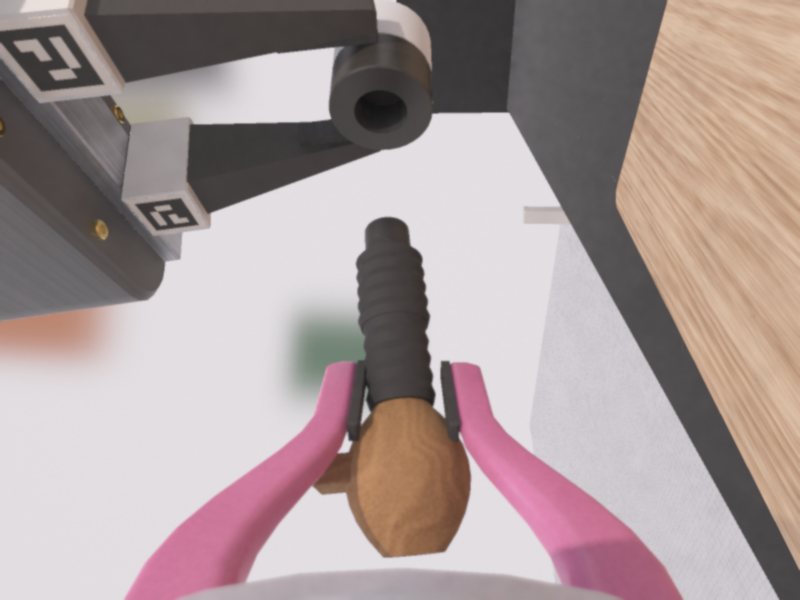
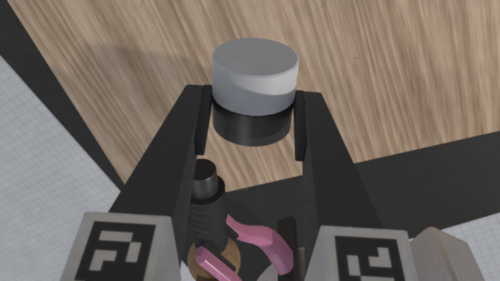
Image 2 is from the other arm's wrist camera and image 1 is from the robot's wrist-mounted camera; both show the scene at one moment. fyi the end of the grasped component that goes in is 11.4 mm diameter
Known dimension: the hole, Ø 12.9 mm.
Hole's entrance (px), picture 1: (380, 112)
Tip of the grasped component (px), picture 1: (386, 230)
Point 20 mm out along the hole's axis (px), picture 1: (378, 177)
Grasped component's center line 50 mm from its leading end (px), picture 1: (403, 428)
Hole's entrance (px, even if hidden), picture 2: (251, 123)
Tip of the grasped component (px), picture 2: (200, 169)
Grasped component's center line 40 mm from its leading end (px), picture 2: (210, 235)
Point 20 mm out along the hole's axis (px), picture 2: (248, 169)
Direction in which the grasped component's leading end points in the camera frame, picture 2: [-0.03, -0.74, -0.67]
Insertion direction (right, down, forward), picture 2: [0.05, -0.79, -0.61]
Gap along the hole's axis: 22.1 mm
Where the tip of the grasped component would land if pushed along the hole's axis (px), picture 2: (198, 118)
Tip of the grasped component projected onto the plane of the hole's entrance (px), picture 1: (388, 164)
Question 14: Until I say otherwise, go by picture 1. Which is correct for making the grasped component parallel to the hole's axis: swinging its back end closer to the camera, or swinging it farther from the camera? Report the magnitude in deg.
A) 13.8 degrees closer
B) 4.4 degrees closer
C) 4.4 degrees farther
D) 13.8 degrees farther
C
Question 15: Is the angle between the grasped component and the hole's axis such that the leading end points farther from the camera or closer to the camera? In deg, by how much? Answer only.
Farther, 4.4 degrees
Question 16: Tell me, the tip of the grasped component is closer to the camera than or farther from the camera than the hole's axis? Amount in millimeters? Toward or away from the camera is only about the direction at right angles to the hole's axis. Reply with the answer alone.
Farther, 17.1 mm
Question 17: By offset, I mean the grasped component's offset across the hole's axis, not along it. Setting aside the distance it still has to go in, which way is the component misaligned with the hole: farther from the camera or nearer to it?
Farther
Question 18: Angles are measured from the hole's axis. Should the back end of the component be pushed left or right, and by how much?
Left, 4.8°
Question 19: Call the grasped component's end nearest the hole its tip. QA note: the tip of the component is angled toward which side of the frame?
Left
